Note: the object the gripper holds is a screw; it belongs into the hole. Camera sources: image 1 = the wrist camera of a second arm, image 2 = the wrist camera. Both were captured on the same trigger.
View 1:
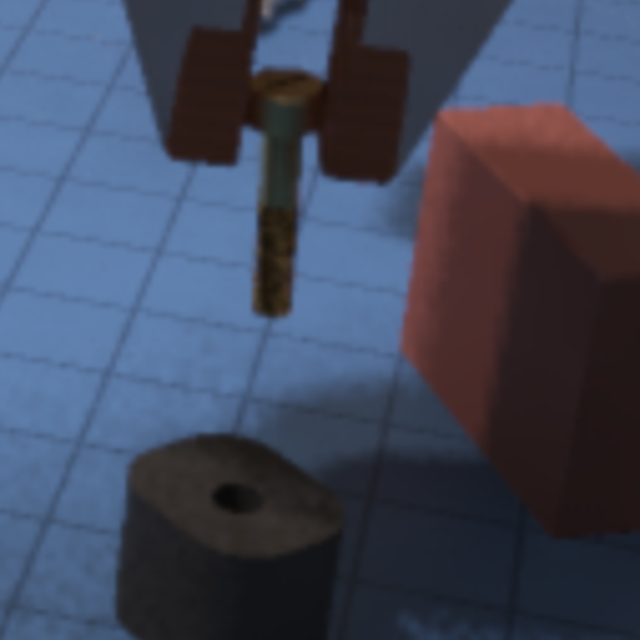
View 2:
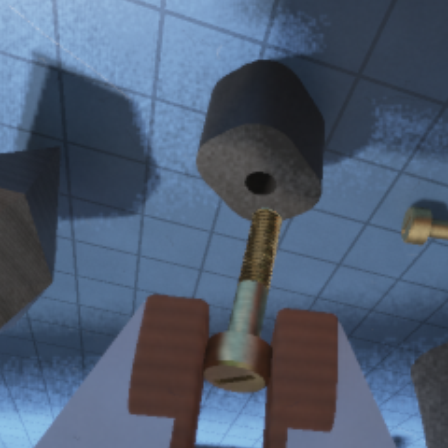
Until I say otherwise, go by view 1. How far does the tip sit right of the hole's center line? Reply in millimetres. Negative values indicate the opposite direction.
1.1
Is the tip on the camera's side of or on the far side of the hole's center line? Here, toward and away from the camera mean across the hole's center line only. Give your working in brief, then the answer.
View 1: tip at (271,310), hole at (237,498)
View 2: tip at (267,218), hole at (260,183)
Let g be the gap along the axis, d the offset away from view 1's camera, and s the offset to the right in view 1
s ≈ 1.1 mm
In view 1 it looks 22.6 mm out along the axis: 0.84 g + 0.54 d = 22.6
In view 2 it looks 5.2 mm out along the axis: 0.7 g - 0.71 d + 0.05 s = 5.2
Solving: g = 19.3 mm, d = 11.8 mm
So: far side
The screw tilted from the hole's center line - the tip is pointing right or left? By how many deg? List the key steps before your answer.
Tip at (271,310)
20 mm back along its center line: (281,157)
If it were straight, that would be at (291,158)
The difference has a component of 10.1 px left
At about 8.76 px/mm, that's 10.1 / 8.76 = 1.2 mm
Its rear end leans asin(1.2 / 20) = 3° that way, so its tip points right
So: right, 3°
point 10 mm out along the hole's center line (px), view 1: (247,426)
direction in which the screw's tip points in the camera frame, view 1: [0.00, 0.90, 0.43]
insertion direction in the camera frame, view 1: [-0.06, 0.90, 0.43]
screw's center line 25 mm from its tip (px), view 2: (240,350)
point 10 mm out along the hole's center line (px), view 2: (255,221)
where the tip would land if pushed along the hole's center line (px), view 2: (277,139)
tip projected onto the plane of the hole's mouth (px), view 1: (253,448)
